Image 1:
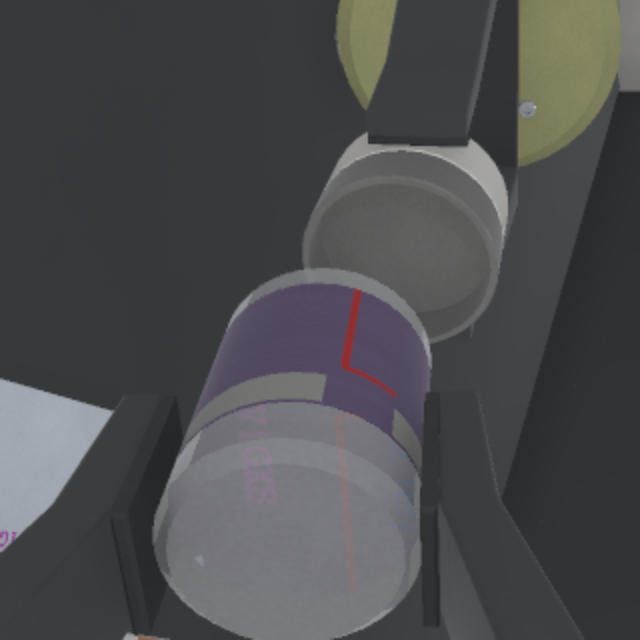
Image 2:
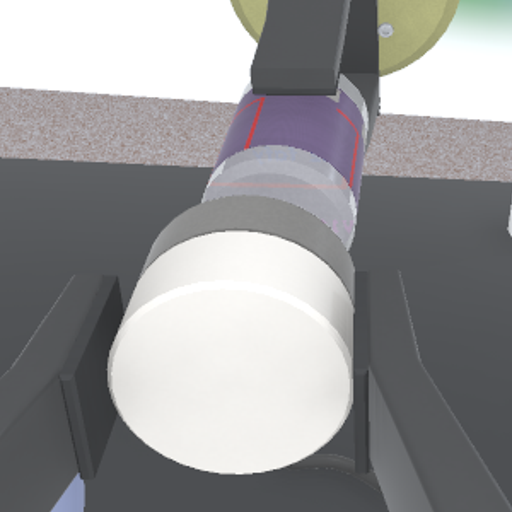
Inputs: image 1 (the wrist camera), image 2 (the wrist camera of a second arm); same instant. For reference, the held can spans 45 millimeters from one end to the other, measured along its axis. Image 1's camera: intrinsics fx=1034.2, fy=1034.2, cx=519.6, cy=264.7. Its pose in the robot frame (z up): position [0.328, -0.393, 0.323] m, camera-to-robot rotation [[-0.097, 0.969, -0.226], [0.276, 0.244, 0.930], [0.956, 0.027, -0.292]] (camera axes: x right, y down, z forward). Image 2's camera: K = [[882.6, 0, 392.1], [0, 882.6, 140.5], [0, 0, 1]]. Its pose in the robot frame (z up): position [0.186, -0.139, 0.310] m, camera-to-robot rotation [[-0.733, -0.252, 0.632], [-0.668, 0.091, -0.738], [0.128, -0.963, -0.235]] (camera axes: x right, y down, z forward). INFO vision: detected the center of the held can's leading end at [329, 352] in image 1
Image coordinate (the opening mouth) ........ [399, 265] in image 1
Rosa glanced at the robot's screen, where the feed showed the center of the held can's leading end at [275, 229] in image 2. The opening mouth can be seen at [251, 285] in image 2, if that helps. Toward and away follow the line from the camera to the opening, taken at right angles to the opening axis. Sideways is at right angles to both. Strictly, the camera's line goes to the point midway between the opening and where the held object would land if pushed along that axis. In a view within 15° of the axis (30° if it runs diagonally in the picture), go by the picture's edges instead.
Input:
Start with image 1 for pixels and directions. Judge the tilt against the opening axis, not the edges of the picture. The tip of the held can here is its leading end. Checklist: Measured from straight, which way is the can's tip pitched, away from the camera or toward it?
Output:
The tip is pitched 6.2° away from the camera.
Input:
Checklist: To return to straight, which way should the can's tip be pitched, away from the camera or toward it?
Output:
The tip should be pitched 6.2° toward the camera.
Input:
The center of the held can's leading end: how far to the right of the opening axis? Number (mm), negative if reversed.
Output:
-6.1
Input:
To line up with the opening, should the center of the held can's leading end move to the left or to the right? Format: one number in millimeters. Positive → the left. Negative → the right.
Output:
-6.1
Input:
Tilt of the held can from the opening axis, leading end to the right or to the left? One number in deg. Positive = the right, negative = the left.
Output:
-5.0
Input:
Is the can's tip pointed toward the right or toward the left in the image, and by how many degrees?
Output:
Toward the left, 5.0°
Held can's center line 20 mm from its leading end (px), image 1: [313, 430]
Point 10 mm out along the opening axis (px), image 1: [389, 296]
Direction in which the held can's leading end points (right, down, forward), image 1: [-0.05, -0.45, 0.89]
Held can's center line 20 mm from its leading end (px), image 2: [290, 172]
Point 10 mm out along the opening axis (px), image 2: [258, 252]
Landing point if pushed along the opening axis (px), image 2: [260, 315]
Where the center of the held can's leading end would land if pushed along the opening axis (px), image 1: [364, 258]
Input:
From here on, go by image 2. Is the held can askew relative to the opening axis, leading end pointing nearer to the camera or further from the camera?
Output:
Further
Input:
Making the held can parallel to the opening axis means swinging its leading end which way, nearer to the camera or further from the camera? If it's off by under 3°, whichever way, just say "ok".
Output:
Nearer
